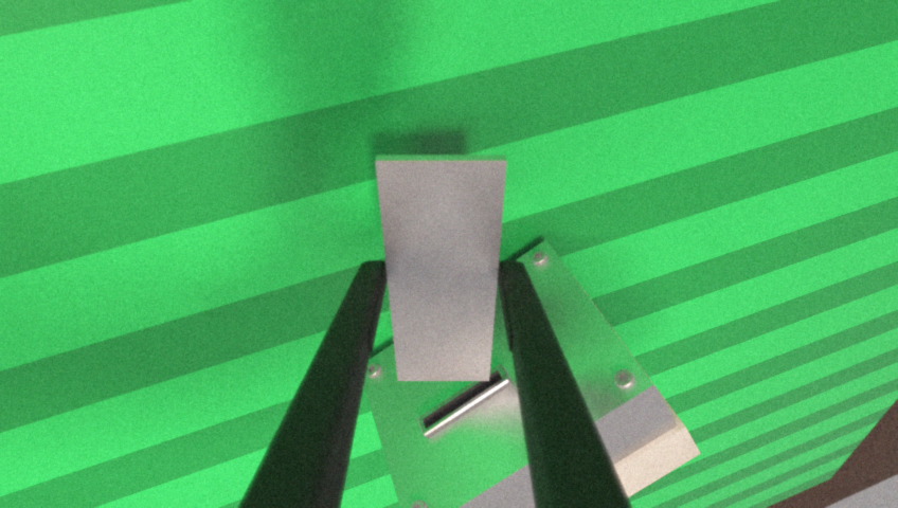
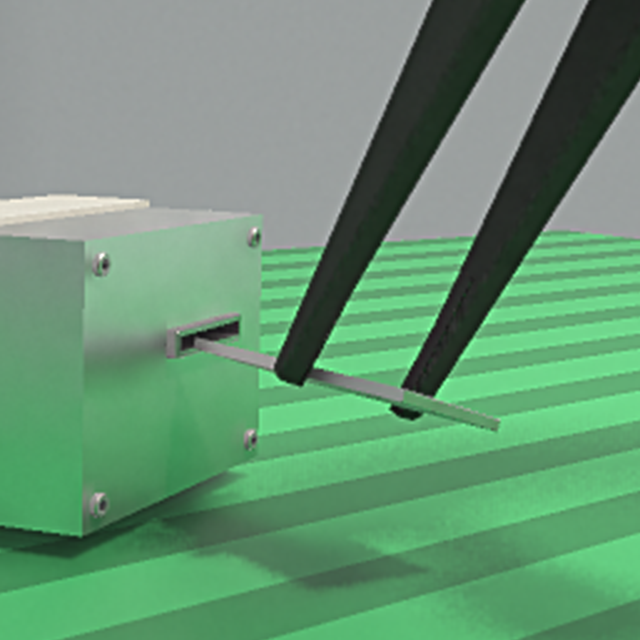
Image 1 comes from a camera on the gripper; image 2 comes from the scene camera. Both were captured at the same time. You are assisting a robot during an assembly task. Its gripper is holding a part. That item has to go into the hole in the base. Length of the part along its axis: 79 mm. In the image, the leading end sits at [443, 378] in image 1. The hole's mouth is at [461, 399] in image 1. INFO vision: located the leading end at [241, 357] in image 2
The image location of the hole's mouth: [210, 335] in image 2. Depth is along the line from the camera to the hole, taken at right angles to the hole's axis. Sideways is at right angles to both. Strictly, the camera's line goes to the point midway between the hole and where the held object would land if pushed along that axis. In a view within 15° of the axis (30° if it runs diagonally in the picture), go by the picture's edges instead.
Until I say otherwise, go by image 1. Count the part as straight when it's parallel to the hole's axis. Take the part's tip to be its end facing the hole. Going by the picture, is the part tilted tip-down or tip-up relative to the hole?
tip-down

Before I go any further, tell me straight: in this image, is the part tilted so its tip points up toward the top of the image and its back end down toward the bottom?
No

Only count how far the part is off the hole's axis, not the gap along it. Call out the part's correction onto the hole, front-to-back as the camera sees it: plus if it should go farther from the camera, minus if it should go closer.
-4.3 mm

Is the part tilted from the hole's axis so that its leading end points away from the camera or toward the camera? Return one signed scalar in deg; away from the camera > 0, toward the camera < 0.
13

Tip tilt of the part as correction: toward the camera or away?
As correction, the tip should be tilted 13° toward the camera.

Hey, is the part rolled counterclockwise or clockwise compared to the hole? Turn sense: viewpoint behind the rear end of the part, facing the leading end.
clockwise

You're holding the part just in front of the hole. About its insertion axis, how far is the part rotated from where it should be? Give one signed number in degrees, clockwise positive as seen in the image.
+20°

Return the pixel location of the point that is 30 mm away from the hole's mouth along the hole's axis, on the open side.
[411, 360]

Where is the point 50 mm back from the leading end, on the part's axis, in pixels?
[442, 257]

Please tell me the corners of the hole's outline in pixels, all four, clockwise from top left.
[422, 419], [497, 369], [502, 379], [425, 429]

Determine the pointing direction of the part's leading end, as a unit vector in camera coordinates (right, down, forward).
[0.00, 0.73, 0.68]

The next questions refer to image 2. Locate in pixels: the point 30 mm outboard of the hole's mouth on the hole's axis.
[324, 345]

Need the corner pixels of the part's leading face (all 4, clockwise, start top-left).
[195, 337], [287, 366], [284, 376], [192, 348]

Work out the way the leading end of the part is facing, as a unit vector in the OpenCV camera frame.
[-0.67, -0.07, 0.74]

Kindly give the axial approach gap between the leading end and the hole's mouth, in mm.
8.1 mm

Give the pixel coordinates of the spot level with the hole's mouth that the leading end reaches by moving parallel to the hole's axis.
[210, 354]

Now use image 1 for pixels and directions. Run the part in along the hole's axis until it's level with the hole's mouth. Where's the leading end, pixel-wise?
[455, 387]

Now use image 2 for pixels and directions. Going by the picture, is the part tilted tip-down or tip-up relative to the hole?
tip-up

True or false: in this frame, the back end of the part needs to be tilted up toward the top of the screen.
True
